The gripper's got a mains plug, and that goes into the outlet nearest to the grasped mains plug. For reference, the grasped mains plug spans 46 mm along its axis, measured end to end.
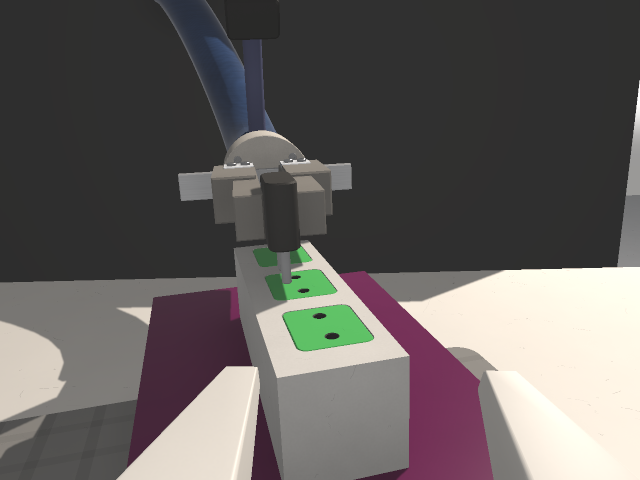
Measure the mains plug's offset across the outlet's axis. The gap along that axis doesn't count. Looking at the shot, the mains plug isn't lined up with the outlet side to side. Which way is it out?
Left
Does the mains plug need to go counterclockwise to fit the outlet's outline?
Yes
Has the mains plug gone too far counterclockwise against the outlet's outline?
No
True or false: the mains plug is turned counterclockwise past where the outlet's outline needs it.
False
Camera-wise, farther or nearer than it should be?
Nearer
